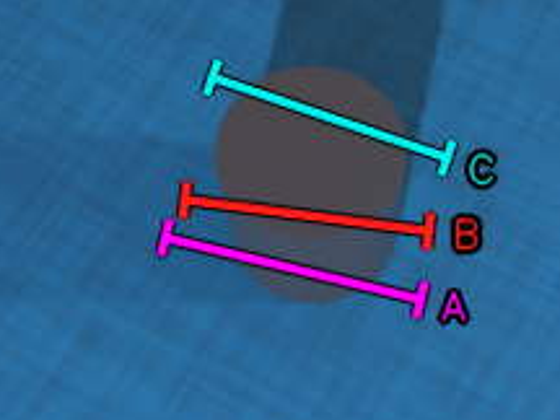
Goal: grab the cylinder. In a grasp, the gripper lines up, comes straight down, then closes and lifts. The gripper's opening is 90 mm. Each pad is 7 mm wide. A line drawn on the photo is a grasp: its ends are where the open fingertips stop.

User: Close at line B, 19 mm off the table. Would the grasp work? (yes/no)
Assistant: yes
